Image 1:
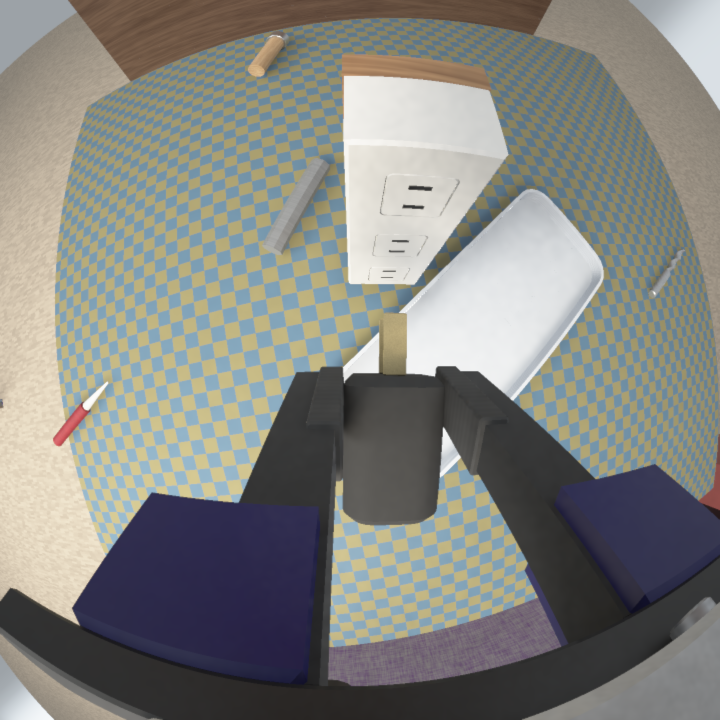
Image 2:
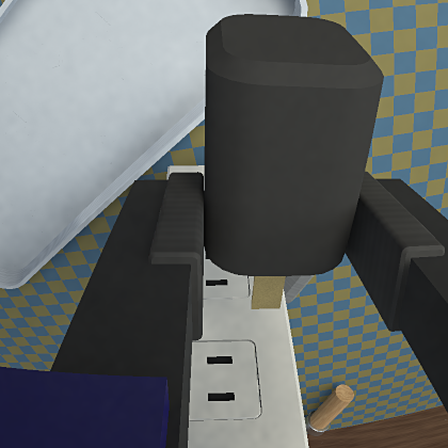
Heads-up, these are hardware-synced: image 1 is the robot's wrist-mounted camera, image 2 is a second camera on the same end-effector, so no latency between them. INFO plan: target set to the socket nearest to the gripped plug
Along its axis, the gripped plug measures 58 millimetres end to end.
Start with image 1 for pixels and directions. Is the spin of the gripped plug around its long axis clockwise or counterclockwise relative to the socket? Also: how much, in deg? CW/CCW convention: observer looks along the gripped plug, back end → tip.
0.8° clockwise

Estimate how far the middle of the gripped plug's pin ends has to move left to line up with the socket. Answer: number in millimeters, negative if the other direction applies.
-9

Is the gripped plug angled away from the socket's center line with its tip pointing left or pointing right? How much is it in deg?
1.5° right

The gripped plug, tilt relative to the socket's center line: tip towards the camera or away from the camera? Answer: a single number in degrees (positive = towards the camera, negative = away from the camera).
1.3
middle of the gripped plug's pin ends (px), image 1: [392, 316]
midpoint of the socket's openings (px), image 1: [416, 198]
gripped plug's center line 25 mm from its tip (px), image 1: [390, 401]
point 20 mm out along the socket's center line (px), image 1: [420, 253]
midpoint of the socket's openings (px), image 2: [220, 378]
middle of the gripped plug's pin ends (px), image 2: [262, 286]
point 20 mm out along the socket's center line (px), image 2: [221, 339]
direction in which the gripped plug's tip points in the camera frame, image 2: [-0.02, 0.83, 0.56]
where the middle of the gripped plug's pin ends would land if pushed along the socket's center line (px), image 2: [252, 375]
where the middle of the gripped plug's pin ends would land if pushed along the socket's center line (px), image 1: [387, 197]

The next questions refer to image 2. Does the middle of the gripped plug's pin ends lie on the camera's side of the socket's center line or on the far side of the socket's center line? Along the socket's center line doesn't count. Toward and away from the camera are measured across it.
far side

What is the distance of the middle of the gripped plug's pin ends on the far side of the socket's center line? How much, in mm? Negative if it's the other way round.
2

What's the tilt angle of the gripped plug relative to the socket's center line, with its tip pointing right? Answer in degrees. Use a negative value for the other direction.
-1.0

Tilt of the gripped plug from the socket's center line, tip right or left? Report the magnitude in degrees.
1.0° left
